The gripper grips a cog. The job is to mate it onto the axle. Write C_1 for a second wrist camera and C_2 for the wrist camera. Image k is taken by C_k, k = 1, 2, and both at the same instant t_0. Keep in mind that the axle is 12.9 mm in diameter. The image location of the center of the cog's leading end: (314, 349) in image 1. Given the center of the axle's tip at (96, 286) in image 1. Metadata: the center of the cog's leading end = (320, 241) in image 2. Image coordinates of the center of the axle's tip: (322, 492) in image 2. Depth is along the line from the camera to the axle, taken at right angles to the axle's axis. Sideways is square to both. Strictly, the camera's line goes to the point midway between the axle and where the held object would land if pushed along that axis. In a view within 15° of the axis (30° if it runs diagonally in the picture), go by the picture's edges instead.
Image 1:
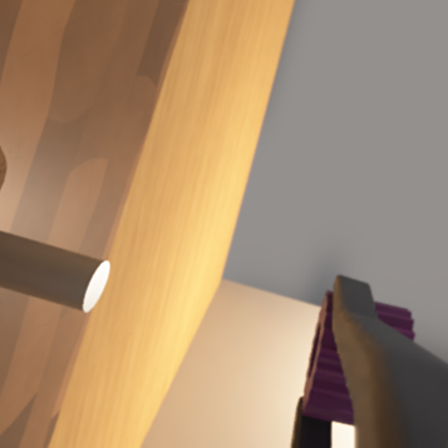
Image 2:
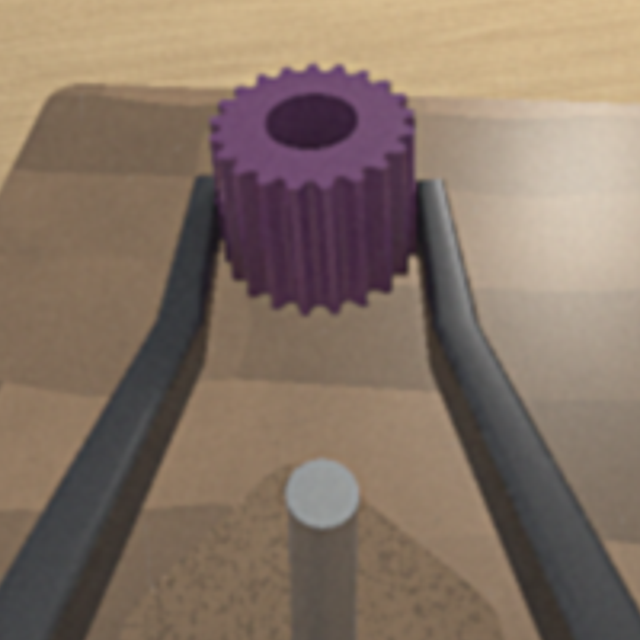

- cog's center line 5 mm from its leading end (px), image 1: (333, 354)
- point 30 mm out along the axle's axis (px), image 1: (207, 318)

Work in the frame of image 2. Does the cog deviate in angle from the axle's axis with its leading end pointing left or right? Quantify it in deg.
3 degrees right

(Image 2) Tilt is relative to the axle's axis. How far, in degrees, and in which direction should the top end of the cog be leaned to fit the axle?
3° to the right
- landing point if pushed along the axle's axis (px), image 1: (96, 286)
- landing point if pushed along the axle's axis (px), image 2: (322, 492)

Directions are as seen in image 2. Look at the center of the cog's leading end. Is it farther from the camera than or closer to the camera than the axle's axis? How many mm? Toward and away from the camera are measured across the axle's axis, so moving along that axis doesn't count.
0.0 mm
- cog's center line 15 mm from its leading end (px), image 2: (314, 162)

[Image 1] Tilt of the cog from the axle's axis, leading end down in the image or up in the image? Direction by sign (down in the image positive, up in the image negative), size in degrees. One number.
+3
